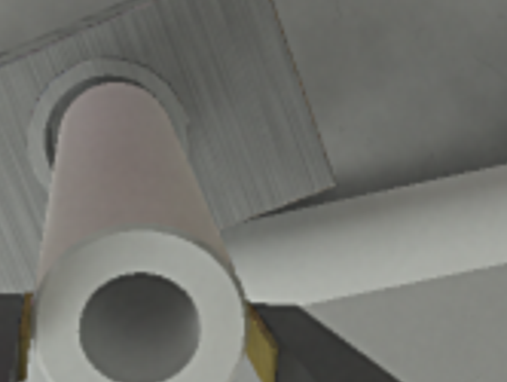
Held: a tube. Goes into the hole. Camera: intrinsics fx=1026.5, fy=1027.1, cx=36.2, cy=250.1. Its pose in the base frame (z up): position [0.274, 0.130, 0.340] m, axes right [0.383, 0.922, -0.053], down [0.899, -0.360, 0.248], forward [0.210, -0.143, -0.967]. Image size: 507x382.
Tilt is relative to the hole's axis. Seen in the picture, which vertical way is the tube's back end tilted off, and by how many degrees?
Down, 3°

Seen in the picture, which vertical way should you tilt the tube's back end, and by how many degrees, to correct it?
Up, 3°

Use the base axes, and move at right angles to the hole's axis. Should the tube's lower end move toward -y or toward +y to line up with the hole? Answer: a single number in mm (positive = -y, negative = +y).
+1.8

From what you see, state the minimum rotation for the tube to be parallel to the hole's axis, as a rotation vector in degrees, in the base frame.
[-1, -2, 0]

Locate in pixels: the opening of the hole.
[108, 140]

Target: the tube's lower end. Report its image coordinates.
[115, 139]

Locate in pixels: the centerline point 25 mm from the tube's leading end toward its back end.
[118, 160]

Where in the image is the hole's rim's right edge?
[166, 140]

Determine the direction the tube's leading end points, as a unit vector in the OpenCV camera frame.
[0.05, -0.29, 0.96]

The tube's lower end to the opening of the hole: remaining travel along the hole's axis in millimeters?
Can't tell exactly from nearly end-on: about 0 to 23 mm. A side view would help.

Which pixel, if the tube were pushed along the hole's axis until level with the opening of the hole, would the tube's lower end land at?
[115, 138]

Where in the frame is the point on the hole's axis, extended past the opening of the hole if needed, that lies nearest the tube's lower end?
[108, 140]
